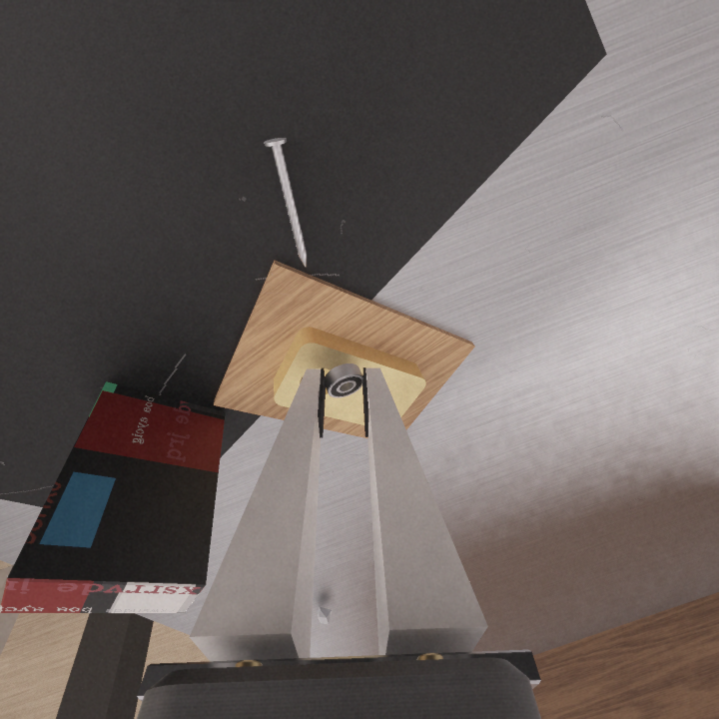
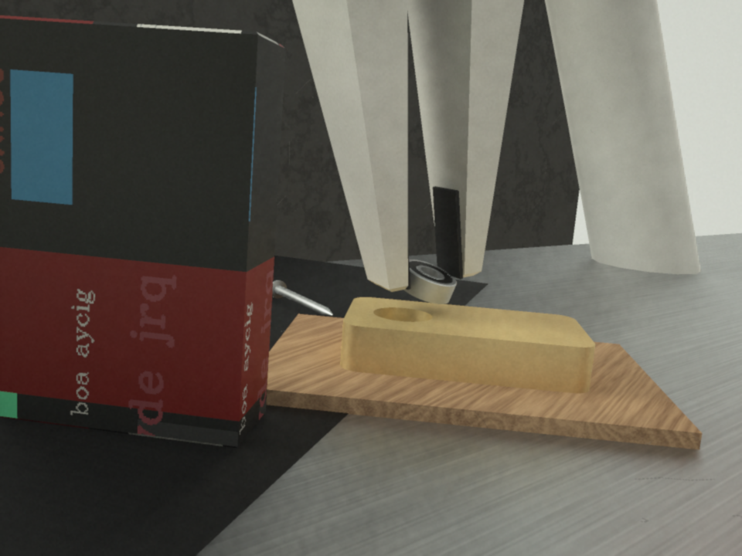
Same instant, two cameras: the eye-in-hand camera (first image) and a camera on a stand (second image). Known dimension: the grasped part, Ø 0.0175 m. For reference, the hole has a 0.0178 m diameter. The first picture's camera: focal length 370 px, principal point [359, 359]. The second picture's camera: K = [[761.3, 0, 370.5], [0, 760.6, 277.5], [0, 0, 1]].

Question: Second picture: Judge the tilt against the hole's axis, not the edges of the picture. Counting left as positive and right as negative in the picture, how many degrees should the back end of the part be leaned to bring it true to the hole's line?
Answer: 16°
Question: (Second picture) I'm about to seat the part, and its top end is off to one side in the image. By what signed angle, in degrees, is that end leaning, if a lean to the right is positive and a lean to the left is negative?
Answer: 16°
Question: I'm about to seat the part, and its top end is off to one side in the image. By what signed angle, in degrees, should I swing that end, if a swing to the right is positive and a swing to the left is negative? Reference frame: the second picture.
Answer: -16°
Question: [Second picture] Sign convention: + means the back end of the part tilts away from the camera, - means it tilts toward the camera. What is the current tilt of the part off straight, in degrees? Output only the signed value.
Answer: -9
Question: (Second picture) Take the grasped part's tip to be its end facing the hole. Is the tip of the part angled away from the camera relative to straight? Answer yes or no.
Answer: yes
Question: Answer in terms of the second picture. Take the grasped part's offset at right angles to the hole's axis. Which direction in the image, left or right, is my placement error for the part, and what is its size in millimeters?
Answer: Right, 5.5 mm
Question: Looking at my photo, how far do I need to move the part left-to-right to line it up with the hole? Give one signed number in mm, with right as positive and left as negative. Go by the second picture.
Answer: -5.5 mm
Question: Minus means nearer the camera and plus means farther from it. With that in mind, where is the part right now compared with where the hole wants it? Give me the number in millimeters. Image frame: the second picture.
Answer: +11.6 mm
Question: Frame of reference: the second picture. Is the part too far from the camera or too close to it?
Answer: Too far from the camera, by 11.6 mm.
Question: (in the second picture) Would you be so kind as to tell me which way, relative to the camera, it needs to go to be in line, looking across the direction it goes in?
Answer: Toward the camera
